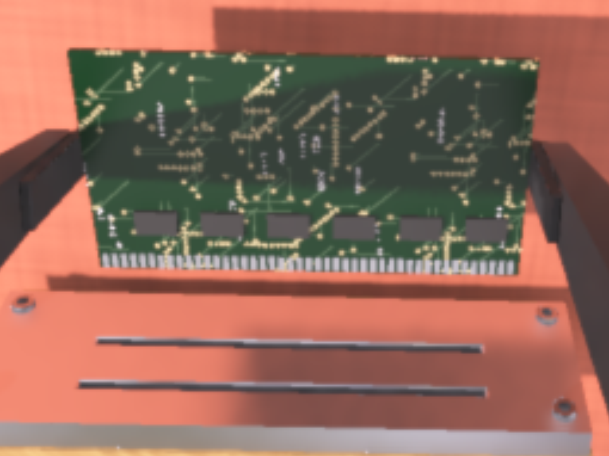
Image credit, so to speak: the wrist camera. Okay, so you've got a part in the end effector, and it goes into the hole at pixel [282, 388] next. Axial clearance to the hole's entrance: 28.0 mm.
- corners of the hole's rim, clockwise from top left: (88, 380), (477, 388), (477, 395), (85, 387)

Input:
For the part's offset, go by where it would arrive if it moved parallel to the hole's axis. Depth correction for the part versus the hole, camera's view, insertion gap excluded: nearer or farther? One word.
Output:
nearer
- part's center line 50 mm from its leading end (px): (304, 68)
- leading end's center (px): (310, 269)
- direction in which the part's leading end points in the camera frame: [-0.03, 0.90, 0.44]
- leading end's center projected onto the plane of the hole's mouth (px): (312, 364)
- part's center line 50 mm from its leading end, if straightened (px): (305, 69)

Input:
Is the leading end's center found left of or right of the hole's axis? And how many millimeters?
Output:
right, 7.0 mm
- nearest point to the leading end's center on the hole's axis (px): (278, 292)
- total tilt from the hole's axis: 0°
